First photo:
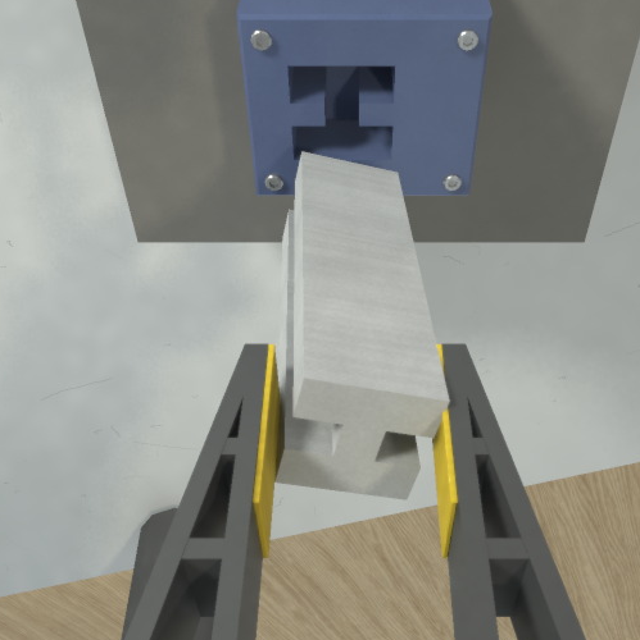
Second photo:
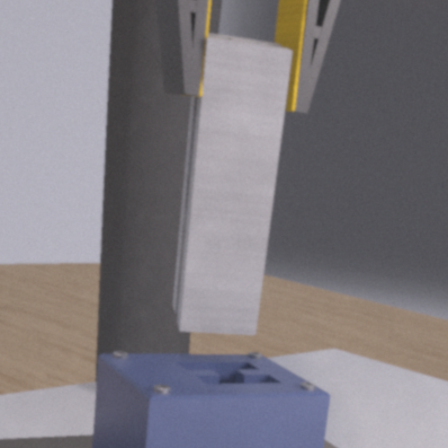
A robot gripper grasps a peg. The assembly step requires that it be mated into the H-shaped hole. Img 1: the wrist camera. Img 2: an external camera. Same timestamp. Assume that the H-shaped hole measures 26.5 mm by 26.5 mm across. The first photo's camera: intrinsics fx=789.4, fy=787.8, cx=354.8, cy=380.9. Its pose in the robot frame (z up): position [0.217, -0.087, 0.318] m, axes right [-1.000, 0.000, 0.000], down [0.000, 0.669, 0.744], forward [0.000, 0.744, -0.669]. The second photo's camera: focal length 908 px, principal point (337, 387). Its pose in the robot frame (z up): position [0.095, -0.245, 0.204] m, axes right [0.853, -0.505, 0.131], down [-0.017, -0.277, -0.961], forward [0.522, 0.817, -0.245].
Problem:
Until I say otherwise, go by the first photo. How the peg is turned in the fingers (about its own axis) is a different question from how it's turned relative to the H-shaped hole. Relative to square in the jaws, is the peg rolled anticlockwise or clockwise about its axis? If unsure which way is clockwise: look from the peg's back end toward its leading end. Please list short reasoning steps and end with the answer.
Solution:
Across its leading end, its midline runs from (291, 196) to (384, 215)
Square in the fingers, that would run from (290, 207) to (386, 204)
So it's rolled about 14° clockwise
So: Clockwise
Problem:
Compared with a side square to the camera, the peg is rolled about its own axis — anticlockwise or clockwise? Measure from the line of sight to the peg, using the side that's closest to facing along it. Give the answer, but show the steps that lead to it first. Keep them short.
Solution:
Across its leading end, its midline runs from (291, 196) to (384, 215)
Square to the camera, that would run from (291, 210) to (386, 202)
So it's rolled about 18° clockwise
So: Clockwise
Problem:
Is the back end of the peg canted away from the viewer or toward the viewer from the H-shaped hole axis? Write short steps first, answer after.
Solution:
Leading end at (338, 206)
50 mm back along its center line: (348, 313)
If it were straight, that would be at (335, 340)
The difference has a component of 24.7 px toward the viewer
At about 3.29 px/mm, that's 24.7 / 3.29 = 7.5 mm
Its back end leans asin(7.5 / 50) = 9° that way, so its leading end points away from the viewer
So: Toward
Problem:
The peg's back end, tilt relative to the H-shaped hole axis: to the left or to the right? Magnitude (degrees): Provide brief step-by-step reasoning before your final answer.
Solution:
Leading end at (338, 206)
50 mm back along its center line: (348, 313)
If it were straight, that would be at (335, 340)
The difference has a component of 11.7 px to the right
At about 4.58 px/mm, that's 11.7 / 4.58 = 2.6 mm
Its back end leans asin(2.6 / 50) = 3° that way, so its leading end points to the left
So: Right, 3 deg
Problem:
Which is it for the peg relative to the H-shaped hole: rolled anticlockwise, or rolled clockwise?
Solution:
Clockwise
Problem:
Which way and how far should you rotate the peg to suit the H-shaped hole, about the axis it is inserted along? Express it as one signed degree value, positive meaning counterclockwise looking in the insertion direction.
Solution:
+15°
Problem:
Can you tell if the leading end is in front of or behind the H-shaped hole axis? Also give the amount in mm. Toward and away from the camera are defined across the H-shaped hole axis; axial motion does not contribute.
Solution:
Behind, 18.5 mm
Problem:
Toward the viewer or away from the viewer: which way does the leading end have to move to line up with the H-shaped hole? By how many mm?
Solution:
Toward, 18.5 mm
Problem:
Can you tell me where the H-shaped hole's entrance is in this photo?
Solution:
(342, 115)
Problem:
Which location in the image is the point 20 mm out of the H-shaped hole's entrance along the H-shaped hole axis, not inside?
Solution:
(341, 158)
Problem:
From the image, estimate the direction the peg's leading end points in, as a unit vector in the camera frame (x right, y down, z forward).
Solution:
[-0.06, -0.64, 0.77]
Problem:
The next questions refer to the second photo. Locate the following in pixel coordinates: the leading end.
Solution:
(213, 319)
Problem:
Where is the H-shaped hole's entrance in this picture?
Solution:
(228, 372)
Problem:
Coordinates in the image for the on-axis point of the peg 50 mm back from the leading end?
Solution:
(229, 173)
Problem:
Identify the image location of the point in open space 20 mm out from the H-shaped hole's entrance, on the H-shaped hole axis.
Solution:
(234, 312)
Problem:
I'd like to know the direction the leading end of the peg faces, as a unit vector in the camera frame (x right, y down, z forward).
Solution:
[-0.16, 0.91, 0.39]
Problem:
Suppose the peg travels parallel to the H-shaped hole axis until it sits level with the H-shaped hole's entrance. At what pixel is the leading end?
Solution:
(209, 358)
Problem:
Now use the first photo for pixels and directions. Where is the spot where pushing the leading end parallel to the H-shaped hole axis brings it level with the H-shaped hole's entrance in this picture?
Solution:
(339, 176)
